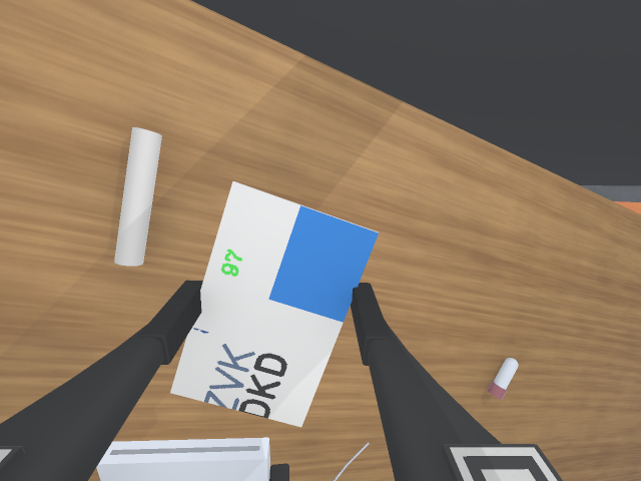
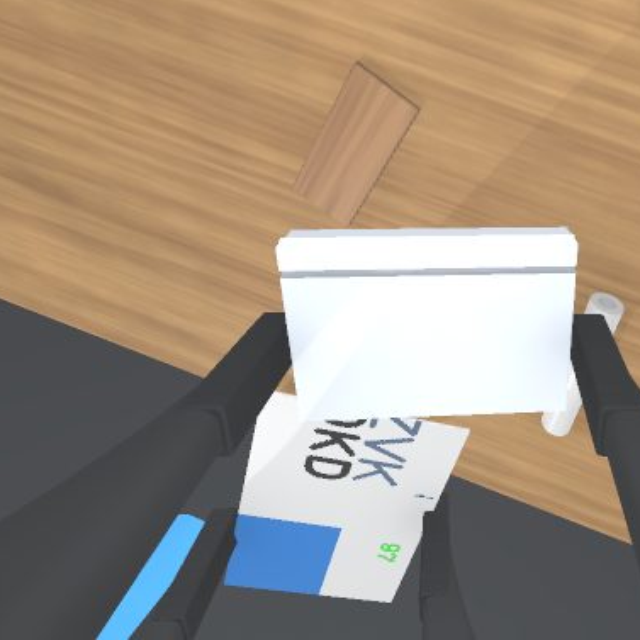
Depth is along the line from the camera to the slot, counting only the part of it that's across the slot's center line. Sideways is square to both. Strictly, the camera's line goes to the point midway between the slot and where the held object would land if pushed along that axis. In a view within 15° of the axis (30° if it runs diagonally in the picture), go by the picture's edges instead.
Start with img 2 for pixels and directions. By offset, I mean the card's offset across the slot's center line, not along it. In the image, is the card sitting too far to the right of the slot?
No
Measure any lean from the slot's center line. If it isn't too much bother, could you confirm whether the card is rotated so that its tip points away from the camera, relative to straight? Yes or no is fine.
No
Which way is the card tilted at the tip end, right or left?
Right
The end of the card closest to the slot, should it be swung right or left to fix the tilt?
It should be swung left.
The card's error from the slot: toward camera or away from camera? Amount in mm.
Away from camera, 12 mm.
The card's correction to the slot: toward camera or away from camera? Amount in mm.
Toward camera, 12 mm.
